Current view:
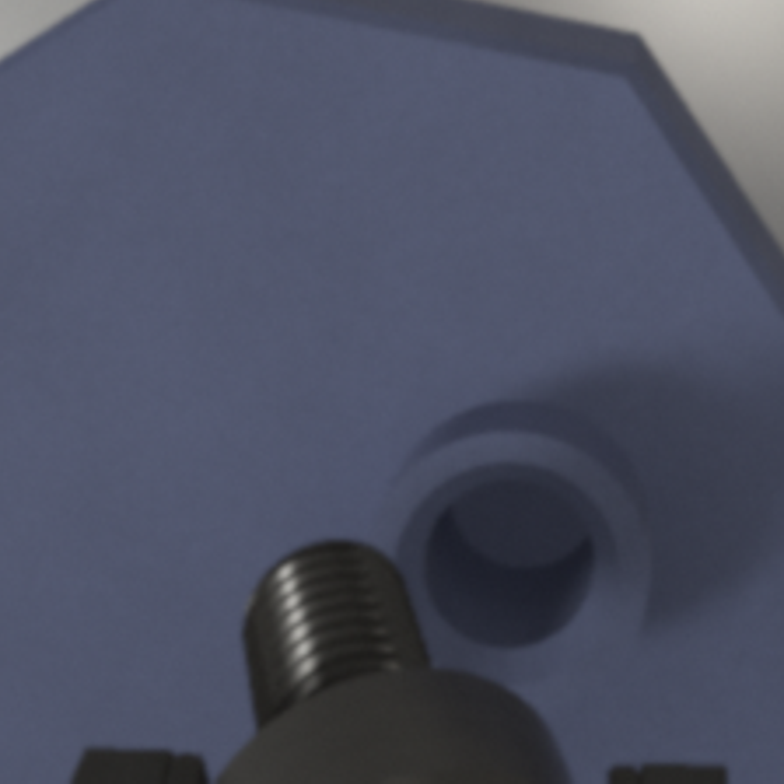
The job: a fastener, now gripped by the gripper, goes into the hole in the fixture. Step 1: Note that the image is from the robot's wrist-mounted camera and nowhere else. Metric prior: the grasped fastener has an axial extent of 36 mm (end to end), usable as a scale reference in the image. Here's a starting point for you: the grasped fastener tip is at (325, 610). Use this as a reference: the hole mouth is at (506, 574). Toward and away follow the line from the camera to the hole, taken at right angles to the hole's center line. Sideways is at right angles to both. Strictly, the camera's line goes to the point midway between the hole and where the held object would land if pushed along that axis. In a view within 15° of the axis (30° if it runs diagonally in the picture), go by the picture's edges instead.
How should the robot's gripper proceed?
Tilt the fastener's tail end 21° to the left and 2° toward the viewer, pivoting on its leading end. Move the fastener 11.8 mm to the right and 4.4 mm toward the viewer. Then guide it straight in.
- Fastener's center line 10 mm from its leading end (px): (344, 692)
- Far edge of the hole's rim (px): (477, 656)
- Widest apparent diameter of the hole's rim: 175 px
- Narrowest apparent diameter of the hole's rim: 170 px
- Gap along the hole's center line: 5.7 mm
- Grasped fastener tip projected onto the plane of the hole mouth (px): (340, 578)
